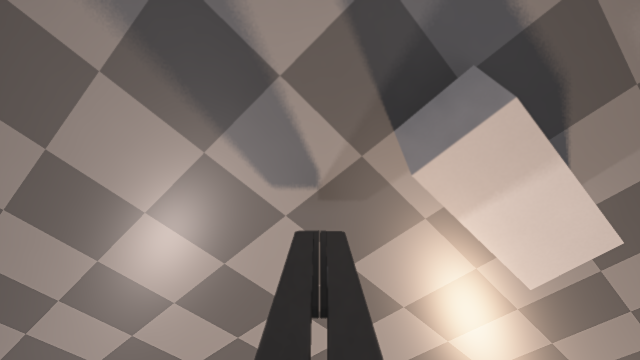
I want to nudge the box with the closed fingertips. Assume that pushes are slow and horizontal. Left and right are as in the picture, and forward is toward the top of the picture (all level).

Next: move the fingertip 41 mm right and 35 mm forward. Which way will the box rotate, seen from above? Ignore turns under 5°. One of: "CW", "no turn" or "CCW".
CW

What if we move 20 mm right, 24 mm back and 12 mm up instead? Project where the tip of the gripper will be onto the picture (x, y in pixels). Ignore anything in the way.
(377, 310)

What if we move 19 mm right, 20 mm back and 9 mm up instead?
(373, 294)

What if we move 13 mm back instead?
(319, 261)

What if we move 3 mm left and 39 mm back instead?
(311, 307)

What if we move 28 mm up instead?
(319, 304)
